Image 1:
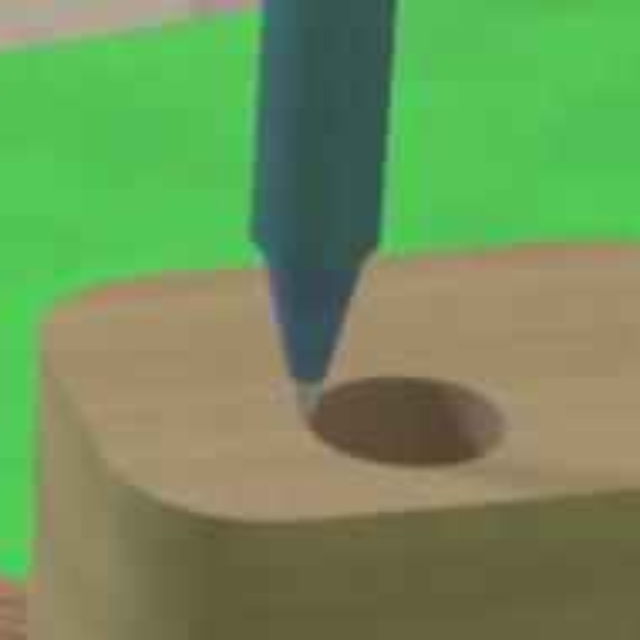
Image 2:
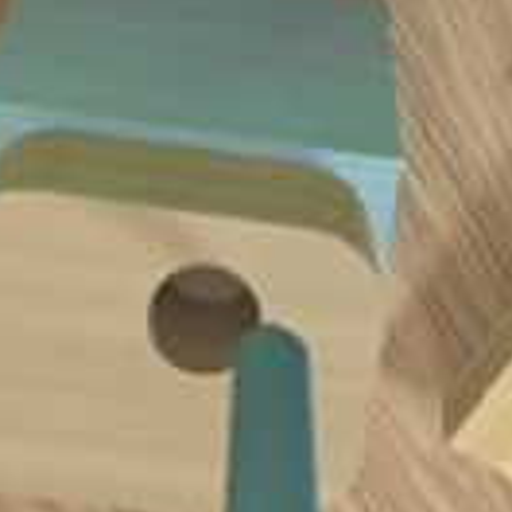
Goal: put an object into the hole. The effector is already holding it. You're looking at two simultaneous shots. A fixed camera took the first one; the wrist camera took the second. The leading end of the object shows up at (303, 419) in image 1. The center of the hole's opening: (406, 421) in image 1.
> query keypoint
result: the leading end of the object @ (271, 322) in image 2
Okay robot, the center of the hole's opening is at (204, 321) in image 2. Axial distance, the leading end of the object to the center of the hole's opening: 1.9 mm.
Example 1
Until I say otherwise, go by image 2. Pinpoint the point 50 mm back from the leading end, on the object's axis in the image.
(271, 475)
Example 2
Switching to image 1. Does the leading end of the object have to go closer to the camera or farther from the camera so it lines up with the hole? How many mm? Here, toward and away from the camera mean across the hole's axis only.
Farther, 4.8 mm
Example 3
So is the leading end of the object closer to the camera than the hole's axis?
Yes
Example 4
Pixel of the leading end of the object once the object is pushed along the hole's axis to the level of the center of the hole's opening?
(302, 441)
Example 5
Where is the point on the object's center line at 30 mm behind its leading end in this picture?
(325, 63)
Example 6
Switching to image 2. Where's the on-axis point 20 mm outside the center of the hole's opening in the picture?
(198, 373)
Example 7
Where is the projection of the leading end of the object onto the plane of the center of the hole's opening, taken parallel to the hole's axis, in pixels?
(271, 317)
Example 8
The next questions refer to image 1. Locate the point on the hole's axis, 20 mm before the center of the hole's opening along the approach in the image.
(423, 189)
